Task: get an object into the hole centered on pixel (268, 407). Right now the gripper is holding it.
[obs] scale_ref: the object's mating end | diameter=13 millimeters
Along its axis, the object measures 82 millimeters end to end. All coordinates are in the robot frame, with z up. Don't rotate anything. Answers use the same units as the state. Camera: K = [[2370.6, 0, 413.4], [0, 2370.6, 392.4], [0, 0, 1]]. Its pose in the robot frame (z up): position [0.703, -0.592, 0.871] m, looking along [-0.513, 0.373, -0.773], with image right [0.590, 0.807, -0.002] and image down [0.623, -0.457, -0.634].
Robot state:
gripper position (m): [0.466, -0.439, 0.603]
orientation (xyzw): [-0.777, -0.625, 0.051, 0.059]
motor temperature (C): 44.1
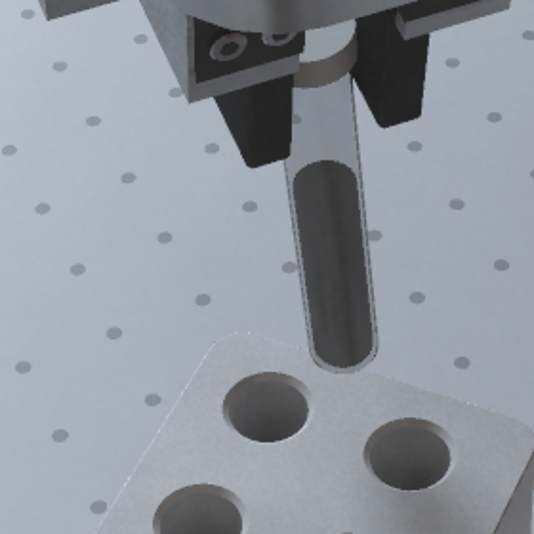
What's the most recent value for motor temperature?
44.1 C
